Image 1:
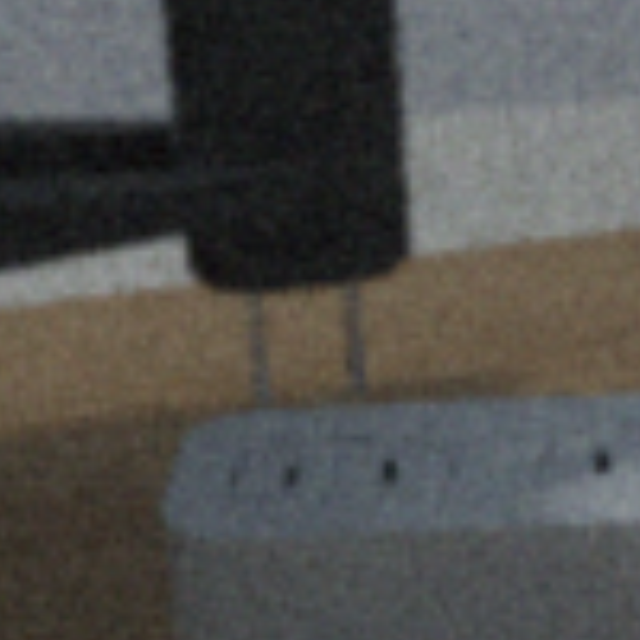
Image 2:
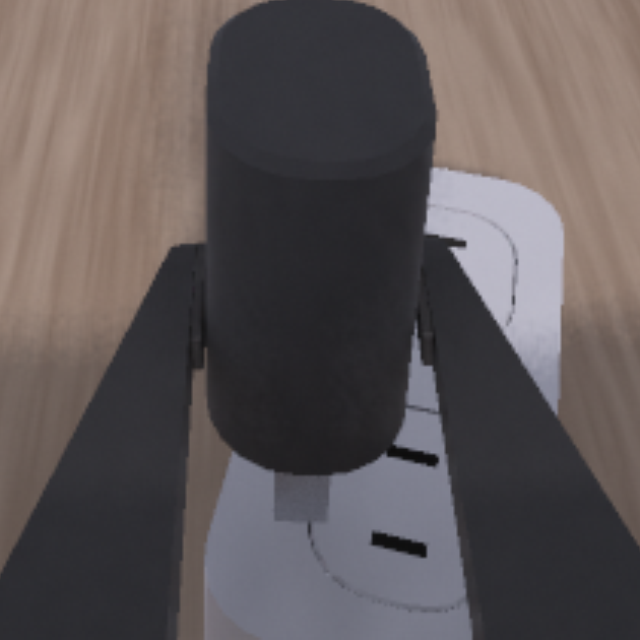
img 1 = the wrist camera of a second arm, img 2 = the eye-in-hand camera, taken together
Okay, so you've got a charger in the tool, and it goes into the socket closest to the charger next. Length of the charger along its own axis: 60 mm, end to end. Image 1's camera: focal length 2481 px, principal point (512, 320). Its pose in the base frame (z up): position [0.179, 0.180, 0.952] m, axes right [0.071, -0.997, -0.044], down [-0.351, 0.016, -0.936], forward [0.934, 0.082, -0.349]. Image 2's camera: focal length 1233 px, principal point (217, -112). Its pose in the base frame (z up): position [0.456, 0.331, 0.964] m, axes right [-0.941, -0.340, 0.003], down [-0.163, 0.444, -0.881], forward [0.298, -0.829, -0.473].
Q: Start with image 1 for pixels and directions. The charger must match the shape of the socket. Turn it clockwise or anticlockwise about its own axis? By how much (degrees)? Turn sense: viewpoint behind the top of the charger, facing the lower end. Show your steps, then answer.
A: Across its lower end, its midline runs from (256, 398) to (362, 384)
Matched to the socket, that would run from (256, 394) to (363, 389)
So it's rolled about 13° anticlockwise
=> Clockwise, 13°
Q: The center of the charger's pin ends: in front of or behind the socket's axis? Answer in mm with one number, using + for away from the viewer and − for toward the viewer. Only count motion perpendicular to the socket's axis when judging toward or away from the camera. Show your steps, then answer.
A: Image 1: lower end at (310, 391), socket at (340, 474)
Image 2: lower end at (298, 470), socket at (405, 498)
Let g be the gap along the axis, d the offset away from image 1's camera, and s the offset to the right in image 1
s ≈ -3.2 mm
In image 1 it looks 11.2 mm out along the axis: 0.92 g + 0.4 d = 11.2
In image 2 it looks -13.2 mm across the axis (right is positive): -1.0 d - 0.06 s = -13.2
Solving: g = 6.4 mm, d = 13.4 mm
=> 13.4
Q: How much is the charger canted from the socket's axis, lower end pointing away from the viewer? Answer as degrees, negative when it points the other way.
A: 0
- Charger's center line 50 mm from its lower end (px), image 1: (281, 22)
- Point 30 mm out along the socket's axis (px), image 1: (324, 253)
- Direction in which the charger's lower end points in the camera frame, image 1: [0.04, 0.94, 0.35]
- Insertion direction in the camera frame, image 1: [0.04, 0.94, 0.35]
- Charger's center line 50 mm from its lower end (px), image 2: (315, 152)
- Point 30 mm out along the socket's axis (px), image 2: (425, 328)
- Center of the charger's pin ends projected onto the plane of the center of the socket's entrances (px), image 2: (297, 503)
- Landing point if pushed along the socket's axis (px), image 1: (313, 435)
